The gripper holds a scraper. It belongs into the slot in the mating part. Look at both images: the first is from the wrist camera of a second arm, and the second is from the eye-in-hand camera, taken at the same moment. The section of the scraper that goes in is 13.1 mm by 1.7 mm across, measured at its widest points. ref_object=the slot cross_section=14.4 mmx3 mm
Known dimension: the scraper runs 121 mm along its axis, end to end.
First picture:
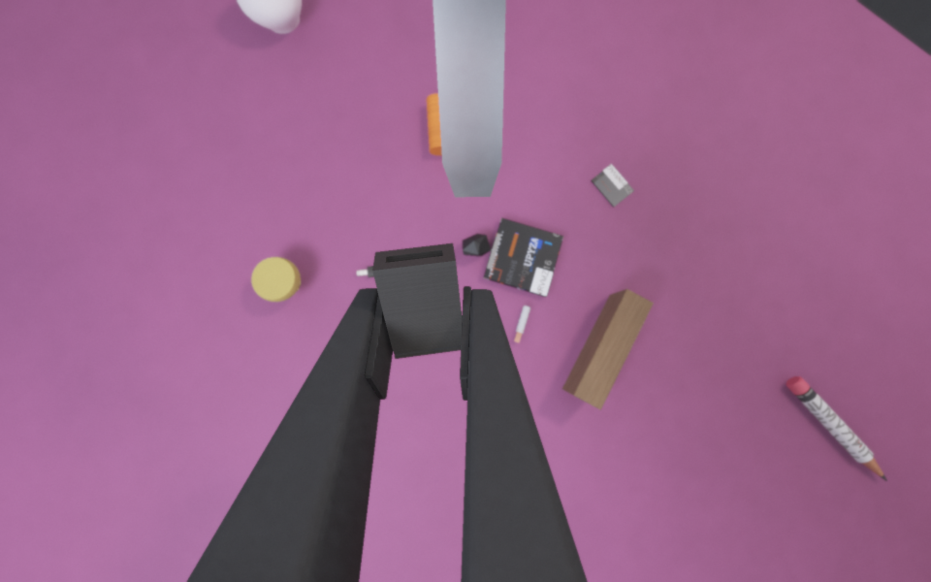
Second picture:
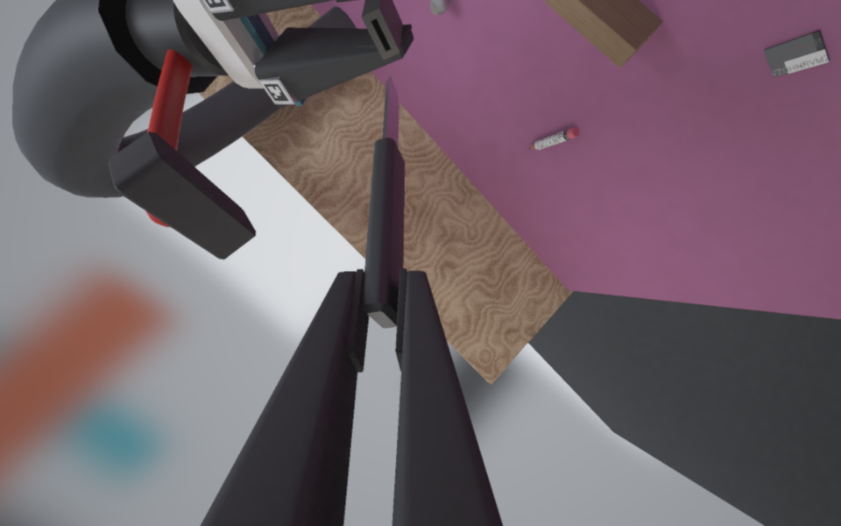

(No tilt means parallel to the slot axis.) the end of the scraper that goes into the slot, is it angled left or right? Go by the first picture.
left

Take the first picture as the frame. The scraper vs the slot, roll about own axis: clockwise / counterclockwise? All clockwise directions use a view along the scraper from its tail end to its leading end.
clockwise

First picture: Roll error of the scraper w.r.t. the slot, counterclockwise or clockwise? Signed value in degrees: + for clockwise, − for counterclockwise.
7

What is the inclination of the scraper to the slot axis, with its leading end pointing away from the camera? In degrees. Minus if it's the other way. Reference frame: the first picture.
0

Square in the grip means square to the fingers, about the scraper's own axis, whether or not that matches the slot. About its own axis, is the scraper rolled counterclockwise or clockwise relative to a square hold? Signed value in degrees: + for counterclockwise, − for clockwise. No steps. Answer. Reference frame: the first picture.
15
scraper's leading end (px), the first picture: x=472, y=196
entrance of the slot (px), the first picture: x=414, y=256
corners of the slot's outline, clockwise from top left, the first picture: x=386, y=256, x=442, y=250, x=442, y=255, x=385, y=262
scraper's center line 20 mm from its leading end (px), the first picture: x=471, y=103
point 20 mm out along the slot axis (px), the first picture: x=400, y=180
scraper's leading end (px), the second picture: x=393, y=84
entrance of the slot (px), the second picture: x=381, y=35
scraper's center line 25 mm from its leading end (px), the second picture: x=391, y=118
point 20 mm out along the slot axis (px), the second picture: x=377, y=57
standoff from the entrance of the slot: 14.8 mm
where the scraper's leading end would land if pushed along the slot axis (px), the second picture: x=394, y=67
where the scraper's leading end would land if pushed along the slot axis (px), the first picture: x=476, y=251
